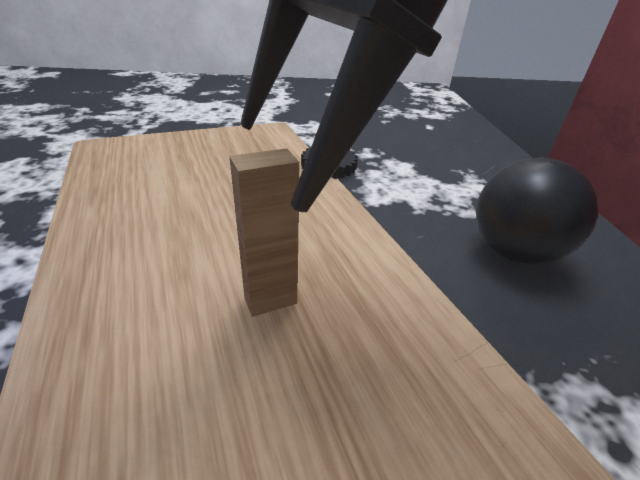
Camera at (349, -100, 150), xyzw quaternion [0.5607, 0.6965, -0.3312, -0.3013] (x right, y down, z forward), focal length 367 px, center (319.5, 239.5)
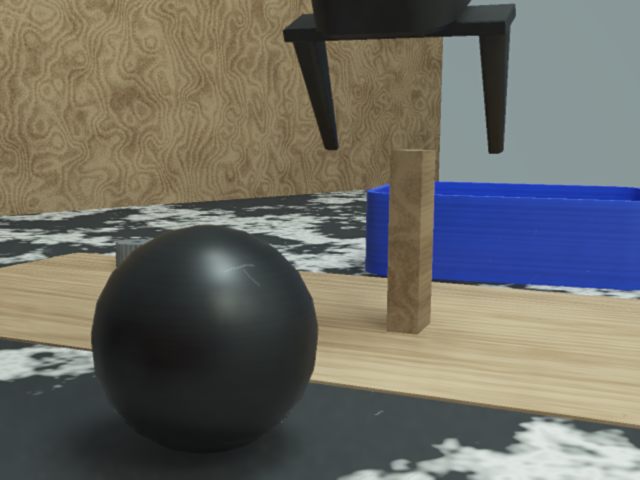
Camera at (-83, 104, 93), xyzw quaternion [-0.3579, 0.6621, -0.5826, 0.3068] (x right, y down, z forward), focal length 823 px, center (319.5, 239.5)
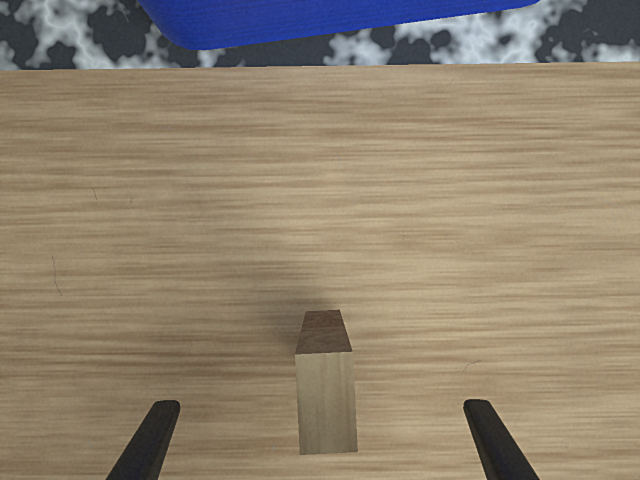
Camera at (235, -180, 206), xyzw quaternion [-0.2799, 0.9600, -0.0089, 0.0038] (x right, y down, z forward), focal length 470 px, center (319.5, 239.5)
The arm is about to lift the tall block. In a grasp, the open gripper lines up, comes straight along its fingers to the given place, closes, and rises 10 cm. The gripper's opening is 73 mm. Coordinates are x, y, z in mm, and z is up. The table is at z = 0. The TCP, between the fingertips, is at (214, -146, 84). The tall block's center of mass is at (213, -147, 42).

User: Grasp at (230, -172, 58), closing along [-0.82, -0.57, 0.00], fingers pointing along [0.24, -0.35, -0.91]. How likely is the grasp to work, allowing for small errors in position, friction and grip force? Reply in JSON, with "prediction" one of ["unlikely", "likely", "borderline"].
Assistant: {"prediction": "borderline"}
